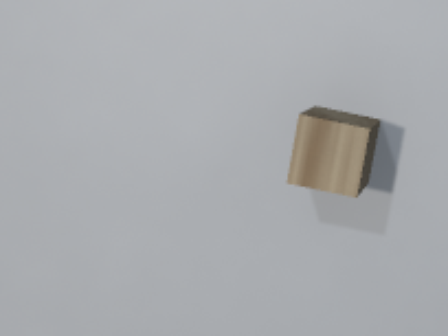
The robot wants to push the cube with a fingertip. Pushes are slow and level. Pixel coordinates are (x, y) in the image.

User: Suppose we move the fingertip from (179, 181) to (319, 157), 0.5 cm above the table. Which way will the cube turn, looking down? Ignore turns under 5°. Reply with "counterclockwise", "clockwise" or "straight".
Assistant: counterclockwise
